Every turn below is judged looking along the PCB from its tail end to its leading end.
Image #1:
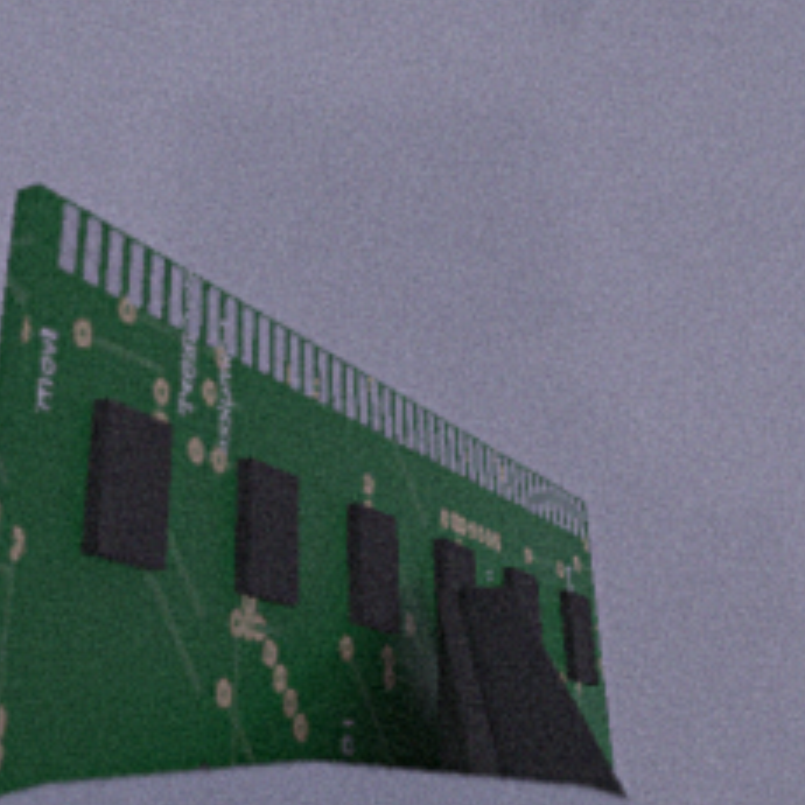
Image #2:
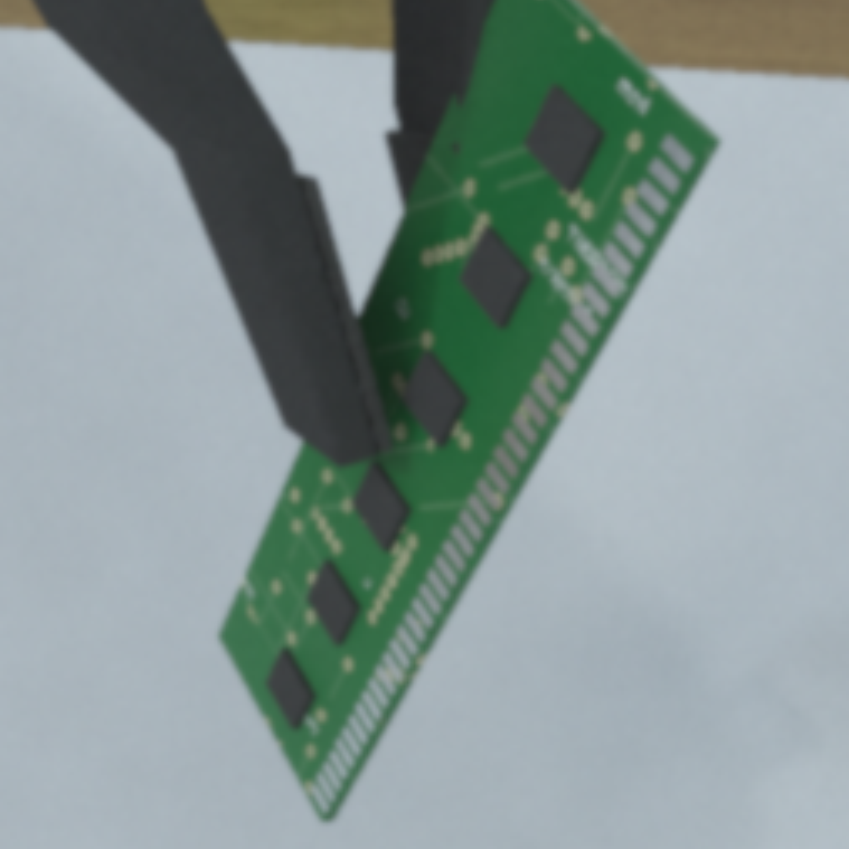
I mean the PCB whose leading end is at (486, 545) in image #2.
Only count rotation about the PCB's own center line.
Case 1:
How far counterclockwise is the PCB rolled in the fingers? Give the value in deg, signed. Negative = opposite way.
27
